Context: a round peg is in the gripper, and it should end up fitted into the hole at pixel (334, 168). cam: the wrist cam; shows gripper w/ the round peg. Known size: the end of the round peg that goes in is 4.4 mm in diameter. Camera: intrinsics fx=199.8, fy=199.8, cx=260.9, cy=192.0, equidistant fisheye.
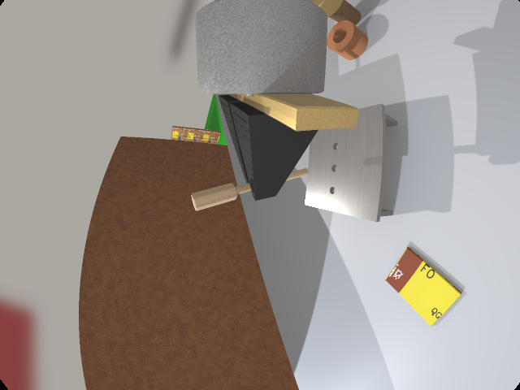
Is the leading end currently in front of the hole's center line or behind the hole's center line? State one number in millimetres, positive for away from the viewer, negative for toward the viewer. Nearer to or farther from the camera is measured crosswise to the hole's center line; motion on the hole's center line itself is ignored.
2

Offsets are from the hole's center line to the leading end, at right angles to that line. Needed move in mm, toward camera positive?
2 mm

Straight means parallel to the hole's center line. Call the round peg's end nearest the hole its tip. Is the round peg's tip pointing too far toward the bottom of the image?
No

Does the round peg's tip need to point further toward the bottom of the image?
Yes

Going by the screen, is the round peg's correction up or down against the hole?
The correction is up on the screen.
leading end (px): (306, 171)
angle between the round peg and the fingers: 88.3 degrees
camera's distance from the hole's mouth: 14.2 cm
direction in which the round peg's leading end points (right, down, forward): [0.87, -0.26, 0.42]
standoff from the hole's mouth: 23 mm
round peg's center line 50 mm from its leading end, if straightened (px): (230, 162)
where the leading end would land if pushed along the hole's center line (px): (331, 174)
